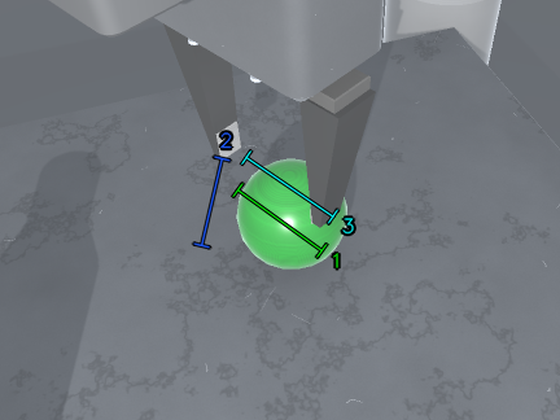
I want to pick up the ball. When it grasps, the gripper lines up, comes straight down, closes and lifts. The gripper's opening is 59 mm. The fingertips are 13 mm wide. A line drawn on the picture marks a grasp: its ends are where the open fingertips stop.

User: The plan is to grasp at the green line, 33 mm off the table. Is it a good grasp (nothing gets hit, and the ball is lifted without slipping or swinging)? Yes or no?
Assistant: Yes
